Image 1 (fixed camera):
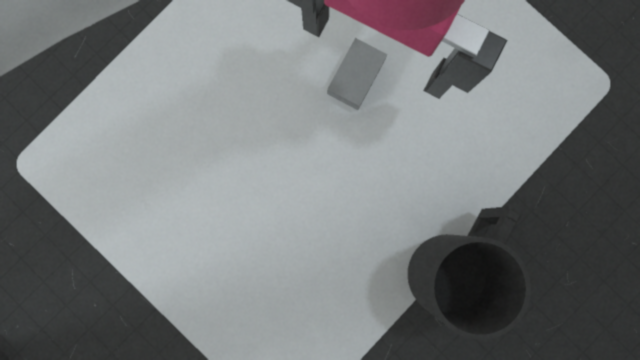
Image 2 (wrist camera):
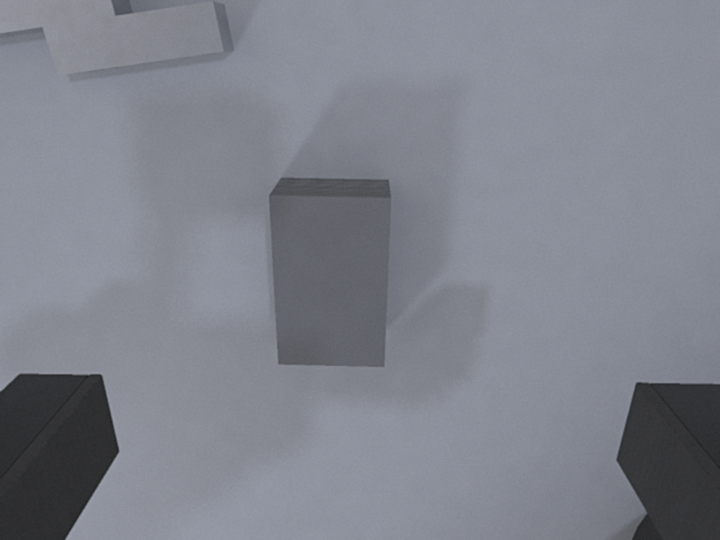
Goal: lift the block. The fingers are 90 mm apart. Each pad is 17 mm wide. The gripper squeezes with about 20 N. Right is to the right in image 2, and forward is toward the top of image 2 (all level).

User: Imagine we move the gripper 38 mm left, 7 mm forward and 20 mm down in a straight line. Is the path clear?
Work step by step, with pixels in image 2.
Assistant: Path of the gripper's tip: (366, 417) to (185, 325)
Height above the table: 79 mm to 59 mm
Nothing is in the way.
Answer: Yes.
